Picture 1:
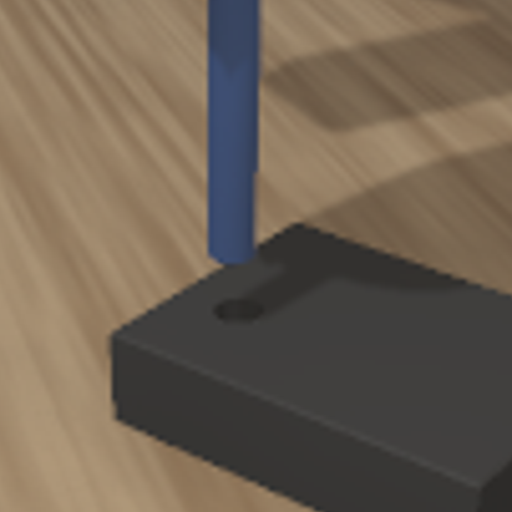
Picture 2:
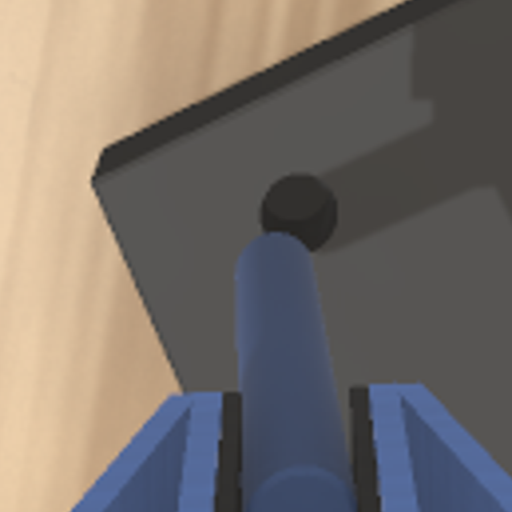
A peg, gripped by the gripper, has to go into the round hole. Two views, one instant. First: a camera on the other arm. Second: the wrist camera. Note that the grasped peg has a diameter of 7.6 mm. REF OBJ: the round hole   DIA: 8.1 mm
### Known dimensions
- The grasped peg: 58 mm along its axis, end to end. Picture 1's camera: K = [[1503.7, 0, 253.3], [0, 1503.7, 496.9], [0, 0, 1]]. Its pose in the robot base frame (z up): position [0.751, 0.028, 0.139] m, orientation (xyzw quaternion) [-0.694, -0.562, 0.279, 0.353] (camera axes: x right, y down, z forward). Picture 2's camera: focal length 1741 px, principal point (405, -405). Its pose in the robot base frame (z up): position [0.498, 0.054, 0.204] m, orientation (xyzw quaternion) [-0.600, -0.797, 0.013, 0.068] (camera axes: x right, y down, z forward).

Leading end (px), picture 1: (230, 254)
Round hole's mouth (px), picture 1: (238, 310)
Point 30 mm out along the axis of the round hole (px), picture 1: (239, 137)
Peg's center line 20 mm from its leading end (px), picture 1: (232, 134)
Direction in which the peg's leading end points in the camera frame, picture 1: [-0.02, 0.80, 0.60]
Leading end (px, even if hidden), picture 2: (274, 272)
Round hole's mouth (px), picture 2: (299, 213)
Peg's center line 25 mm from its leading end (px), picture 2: (283, 359)
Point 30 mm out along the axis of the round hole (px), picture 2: (310, 299)
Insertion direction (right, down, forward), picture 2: [-0.09, 0.10, 0.99]
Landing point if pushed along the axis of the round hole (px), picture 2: (272, 239)
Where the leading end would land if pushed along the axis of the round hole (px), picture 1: (230, 321)

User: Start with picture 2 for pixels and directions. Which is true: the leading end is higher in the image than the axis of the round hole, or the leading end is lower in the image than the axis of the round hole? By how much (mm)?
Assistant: 3 mm lower

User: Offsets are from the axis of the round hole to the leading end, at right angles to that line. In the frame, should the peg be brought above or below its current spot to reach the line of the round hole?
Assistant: Above

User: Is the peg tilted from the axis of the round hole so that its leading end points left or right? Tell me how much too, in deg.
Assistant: 1° left

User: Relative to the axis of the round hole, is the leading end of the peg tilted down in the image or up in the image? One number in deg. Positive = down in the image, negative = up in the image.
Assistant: 0

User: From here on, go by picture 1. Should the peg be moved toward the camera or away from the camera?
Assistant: away from the camera

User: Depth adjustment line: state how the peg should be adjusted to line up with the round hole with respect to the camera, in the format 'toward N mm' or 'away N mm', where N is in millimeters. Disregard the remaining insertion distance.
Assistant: away 4 mm
